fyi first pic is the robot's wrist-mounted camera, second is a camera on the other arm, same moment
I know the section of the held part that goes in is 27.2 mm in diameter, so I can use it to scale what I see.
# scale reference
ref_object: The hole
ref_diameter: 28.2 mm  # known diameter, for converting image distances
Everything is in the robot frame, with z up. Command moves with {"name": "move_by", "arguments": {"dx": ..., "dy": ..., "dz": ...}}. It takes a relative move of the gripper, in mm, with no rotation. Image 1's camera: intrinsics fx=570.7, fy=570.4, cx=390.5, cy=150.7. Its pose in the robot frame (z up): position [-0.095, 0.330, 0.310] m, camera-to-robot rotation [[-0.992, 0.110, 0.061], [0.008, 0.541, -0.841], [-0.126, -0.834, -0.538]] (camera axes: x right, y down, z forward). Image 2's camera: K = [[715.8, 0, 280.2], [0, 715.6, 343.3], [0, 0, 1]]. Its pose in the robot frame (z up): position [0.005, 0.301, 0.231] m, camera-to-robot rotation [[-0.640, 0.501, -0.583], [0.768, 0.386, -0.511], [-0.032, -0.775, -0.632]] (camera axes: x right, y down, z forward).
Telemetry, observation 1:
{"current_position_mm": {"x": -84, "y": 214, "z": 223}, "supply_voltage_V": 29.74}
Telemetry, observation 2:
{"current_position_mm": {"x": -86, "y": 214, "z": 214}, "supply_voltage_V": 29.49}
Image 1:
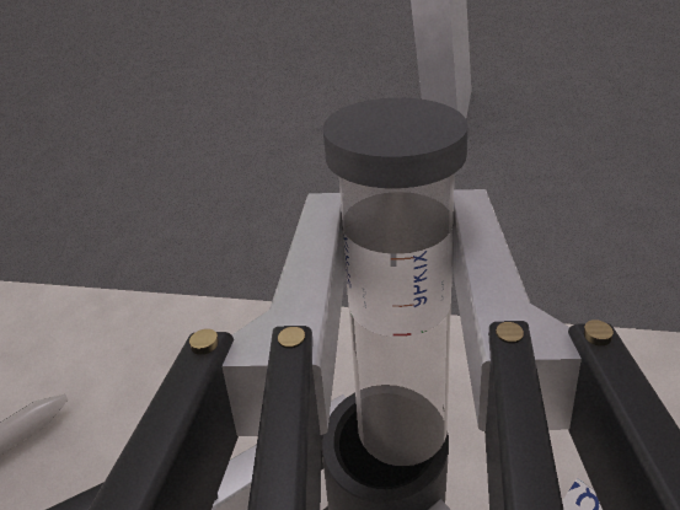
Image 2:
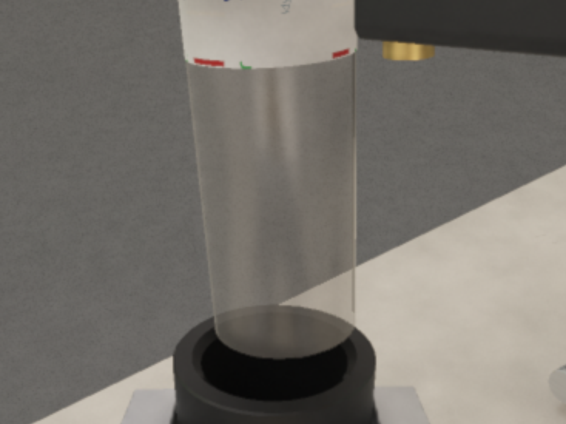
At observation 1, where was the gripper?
{"x": -84, "y": 214, "z": 223}

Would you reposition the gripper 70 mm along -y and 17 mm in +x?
{"name": "move_by", "arguments": {"dx": 17, "dy": -70, "dz": 0}}
